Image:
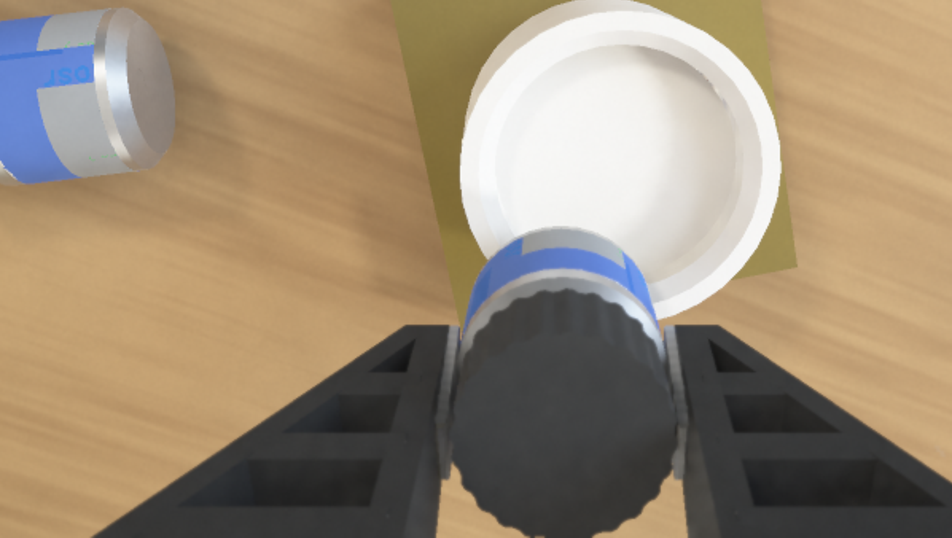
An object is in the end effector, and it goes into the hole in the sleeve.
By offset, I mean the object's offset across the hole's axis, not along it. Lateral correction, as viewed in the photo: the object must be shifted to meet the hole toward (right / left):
Right

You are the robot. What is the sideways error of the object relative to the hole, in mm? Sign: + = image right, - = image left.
-12.7 mm

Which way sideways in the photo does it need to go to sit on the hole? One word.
right

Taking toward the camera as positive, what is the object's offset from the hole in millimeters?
-14.1 mm

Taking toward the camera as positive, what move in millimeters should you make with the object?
14.1 mm

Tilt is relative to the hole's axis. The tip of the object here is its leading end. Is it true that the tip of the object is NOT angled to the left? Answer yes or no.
yes
